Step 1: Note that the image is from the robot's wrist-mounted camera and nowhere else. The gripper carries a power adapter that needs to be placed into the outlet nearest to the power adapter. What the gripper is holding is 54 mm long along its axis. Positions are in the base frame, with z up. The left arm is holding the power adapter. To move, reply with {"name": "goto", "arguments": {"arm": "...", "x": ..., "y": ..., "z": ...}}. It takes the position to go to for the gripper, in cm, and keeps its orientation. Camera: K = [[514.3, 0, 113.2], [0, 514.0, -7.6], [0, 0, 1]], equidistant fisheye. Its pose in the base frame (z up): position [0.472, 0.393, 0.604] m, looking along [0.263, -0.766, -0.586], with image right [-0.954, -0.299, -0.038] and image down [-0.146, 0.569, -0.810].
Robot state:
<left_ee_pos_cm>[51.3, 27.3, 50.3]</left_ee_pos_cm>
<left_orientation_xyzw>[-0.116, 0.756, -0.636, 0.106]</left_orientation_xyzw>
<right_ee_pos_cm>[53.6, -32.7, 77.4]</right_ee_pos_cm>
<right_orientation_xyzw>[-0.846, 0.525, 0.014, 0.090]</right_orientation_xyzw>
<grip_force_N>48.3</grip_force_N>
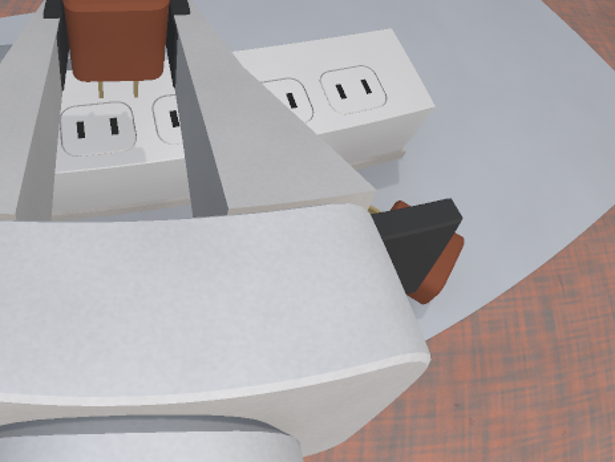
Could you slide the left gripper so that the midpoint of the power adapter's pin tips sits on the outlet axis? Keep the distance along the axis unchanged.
{"name": "goto", "arguments": {"arm": "left", "x": 51.8, "y": 28.4, "z": 50.2}}
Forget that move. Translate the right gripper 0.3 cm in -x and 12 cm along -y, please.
{"name": "goto", "arguments": {"arm": "right", "x": 53.3, "y": -44.7, "z": 77.4}}
